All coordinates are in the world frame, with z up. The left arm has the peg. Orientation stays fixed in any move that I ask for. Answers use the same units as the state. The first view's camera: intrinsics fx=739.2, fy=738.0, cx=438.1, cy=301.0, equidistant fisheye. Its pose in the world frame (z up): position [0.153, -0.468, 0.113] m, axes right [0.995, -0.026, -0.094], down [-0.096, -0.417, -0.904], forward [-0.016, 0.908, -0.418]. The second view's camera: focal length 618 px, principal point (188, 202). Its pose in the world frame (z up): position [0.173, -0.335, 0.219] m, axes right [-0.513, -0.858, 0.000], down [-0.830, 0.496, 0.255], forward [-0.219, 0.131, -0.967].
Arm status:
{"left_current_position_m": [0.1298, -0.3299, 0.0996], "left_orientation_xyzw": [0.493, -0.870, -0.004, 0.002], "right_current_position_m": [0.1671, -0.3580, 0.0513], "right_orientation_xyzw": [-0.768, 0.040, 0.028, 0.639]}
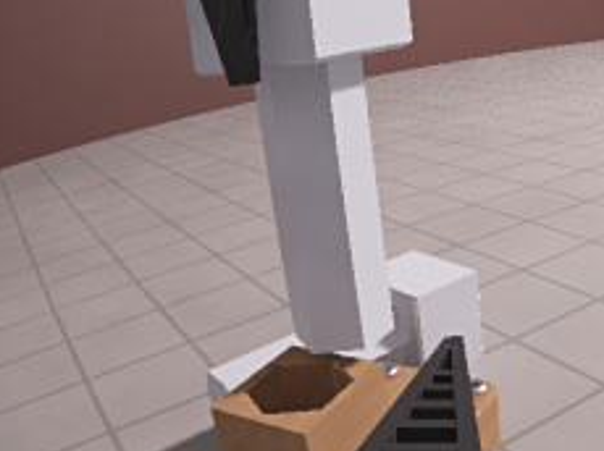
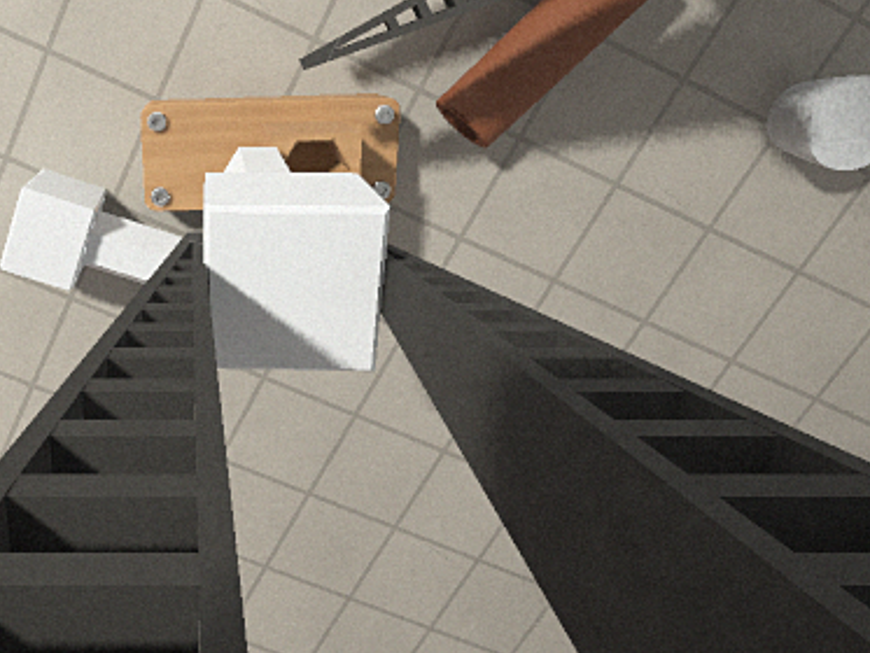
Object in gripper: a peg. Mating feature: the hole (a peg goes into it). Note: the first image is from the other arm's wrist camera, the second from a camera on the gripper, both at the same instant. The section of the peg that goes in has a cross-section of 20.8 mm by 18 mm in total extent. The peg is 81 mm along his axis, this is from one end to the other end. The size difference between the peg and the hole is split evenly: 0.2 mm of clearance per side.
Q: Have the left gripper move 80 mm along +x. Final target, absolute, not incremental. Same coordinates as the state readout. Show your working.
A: Now at [0.1298, -0.3299, 0.0996]
Move by [0.0800, 0.0000, 0.0000]
x: 0.1298 + 0.0800 = 0.2098
y: -0.3299 + 0.0000 = -0.3299
z: 0.0996 + 0.0000 = 0.0996
Answer: [0.2098, -0.3299, 0.0996]
